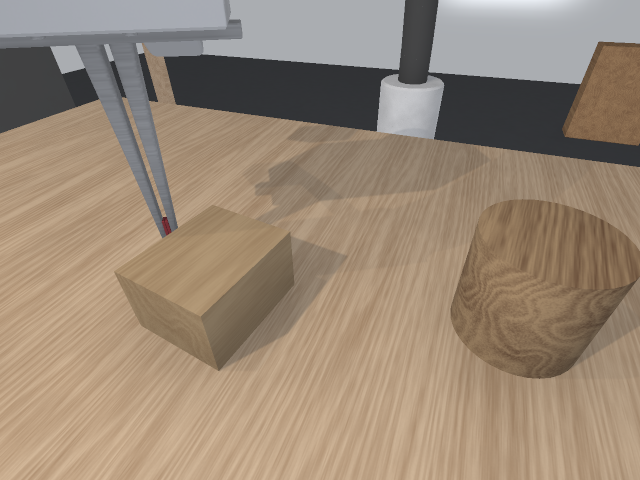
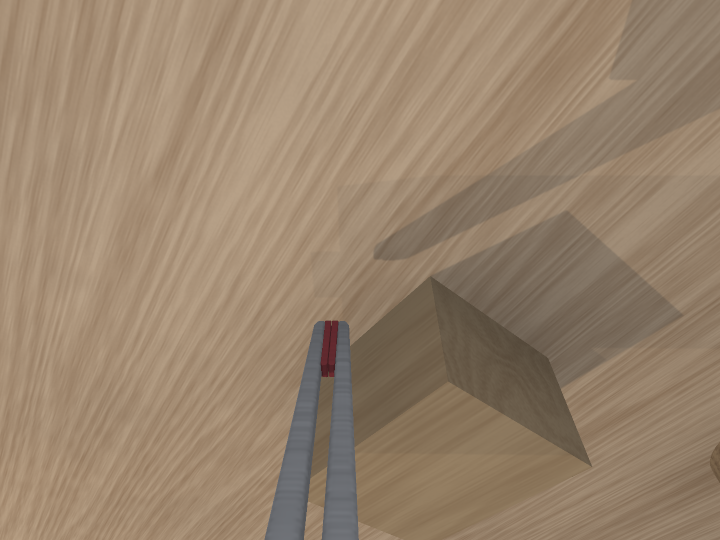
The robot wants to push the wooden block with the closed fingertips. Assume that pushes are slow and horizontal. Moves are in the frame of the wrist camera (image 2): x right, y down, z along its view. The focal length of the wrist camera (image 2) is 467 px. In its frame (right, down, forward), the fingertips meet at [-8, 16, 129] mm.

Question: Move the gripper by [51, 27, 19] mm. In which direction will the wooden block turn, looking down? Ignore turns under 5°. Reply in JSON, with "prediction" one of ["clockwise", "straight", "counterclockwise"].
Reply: {"prediction": "clockwise"}

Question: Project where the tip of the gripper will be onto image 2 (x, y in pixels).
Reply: [495, 404]

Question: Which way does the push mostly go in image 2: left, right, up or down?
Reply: right
